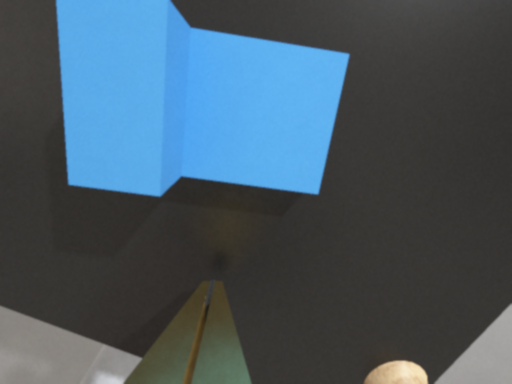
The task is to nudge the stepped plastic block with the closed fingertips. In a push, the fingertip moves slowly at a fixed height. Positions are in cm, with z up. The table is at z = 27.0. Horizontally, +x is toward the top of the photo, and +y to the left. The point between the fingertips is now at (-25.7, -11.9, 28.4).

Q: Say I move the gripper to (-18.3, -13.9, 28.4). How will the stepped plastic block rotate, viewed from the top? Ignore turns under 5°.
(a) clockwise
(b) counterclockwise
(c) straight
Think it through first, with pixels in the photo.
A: The push goes from (213, 291) to (249, 151).
In the photo, it goes mostly up.
The center of mass is at (195, 109).
The push's line passes right of the center of mass.
Pushing up, right of the center of mass, turns it counterclockwise.
Answer: b

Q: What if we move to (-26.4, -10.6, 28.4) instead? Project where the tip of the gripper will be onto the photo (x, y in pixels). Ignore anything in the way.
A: (190, 302)

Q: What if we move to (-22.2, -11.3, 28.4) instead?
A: (198, 230)

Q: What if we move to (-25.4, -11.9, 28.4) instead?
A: (213, 286)

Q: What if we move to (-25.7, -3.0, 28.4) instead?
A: (44, 293)

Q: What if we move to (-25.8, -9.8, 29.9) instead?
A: (166, 314)
